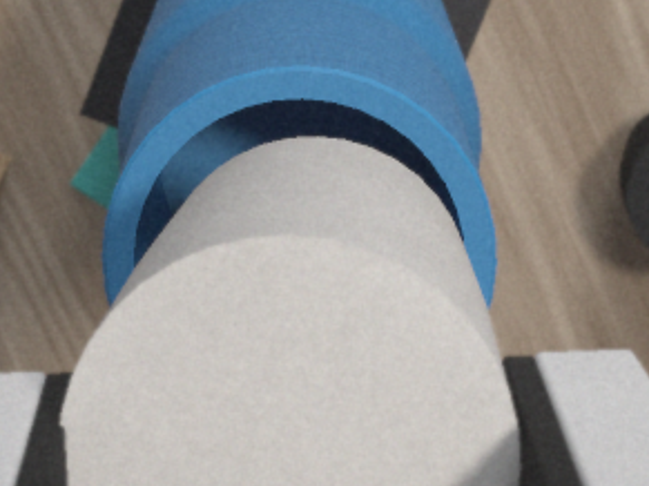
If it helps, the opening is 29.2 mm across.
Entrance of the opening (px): (299, 261)
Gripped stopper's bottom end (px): (313, 289)
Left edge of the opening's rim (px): (133, 260)
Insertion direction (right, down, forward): [0.02, -0.20, 0.98]
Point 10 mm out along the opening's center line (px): (299, 291)
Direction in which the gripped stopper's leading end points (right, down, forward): [0.06, -0.20, 0.98]
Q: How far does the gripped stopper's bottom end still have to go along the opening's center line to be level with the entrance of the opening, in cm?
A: Can't tell exactly from nearly end-on: about 1 to 3.3 cm. A side view would settle it.
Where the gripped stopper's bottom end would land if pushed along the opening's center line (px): (312, 243)
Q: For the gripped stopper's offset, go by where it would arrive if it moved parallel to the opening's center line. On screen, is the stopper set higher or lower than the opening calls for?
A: higher
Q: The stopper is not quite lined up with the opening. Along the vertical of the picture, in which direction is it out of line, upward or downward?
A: Upward
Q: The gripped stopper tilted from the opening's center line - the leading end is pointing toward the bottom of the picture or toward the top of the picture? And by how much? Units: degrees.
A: 0°
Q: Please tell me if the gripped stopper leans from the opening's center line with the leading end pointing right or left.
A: Right
